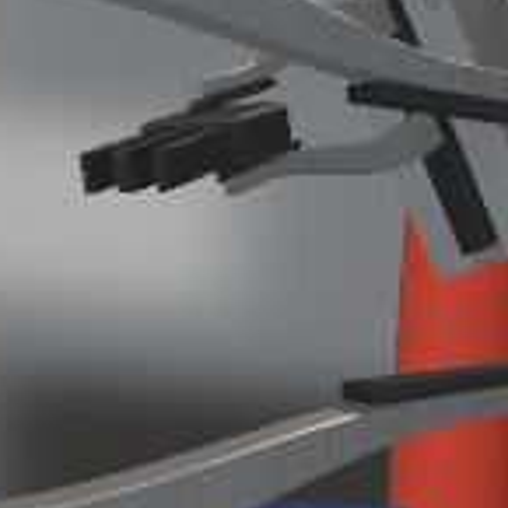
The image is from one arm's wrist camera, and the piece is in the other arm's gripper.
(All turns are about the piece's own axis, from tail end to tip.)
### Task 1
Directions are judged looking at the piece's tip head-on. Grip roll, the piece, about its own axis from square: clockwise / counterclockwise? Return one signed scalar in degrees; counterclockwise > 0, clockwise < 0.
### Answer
-18
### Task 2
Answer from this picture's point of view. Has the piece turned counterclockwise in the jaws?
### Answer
No
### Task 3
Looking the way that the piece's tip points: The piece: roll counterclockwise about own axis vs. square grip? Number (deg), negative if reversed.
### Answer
18
